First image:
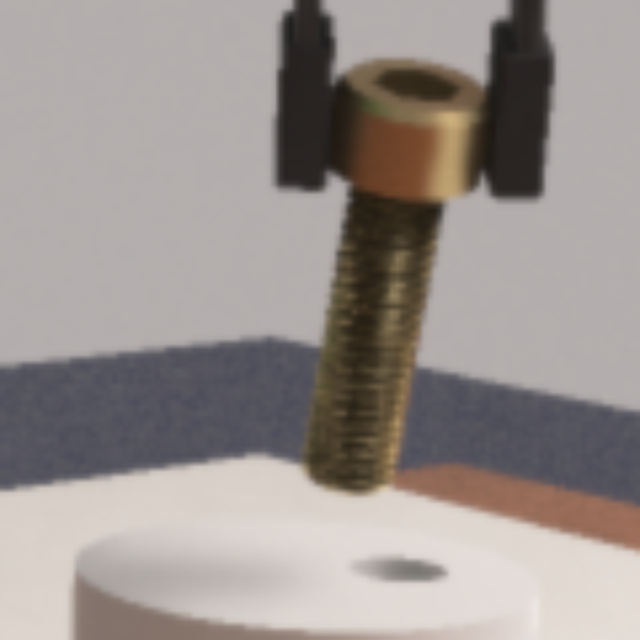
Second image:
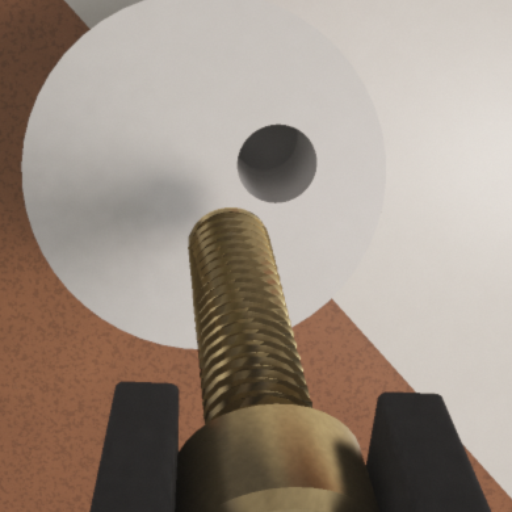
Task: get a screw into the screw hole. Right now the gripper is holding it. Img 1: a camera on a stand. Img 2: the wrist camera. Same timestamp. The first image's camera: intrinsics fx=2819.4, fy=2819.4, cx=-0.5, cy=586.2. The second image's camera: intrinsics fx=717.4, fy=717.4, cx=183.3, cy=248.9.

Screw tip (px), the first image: (346, 473)
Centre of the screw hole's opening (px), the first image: (398, 569)
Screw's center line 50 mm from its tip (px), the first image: (396, 196)
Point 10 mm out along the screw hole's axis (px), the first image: (402, 512)
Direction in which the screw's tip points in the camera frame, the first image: [-0.09, 0.85, 0.52]
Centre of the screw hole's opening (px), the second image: (276, 164)
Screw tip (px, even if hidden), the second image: (228, 240)
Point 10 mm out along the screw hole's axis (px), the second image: (281, 173)
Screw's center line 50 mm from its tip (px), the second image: (262, 440)
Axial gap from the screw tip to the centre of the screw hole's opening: 19 mm
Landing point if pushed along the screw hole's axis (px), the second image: (226, 215)
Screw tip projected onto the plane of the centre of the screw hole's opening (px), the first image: (339, 583)
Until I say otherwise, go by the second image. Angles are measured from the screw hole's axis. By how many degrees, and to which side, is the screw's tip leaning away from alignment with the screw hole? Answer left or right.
5 degrees, left
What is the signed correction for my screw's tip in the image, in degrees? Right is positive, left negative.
5°
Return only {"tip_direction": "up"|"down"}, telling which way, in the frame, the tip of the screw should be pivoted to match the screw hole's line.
{"tip_direction": "down"}
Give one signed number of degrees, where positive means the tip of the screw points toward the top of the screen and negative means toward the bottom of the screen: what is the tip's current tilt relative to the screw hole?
17
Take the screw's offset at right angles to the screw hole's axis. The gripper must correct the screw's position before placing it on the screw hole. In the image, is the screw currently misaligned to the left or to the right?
To the left
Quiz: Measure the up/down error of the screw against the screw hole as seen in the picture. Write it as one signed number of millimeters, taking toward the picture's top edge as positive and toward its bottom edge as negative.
-11 mm
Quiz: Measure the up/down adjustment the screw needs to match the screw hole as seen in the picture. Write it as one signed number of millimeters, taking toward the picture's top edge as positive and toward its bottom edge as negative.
+11 mm
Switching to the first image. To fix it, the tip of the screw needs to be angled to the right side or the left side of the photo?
It needs to be angled to the right side.
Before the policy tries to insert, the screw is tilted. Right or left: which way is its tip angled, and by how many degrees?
Left, 6 degrees
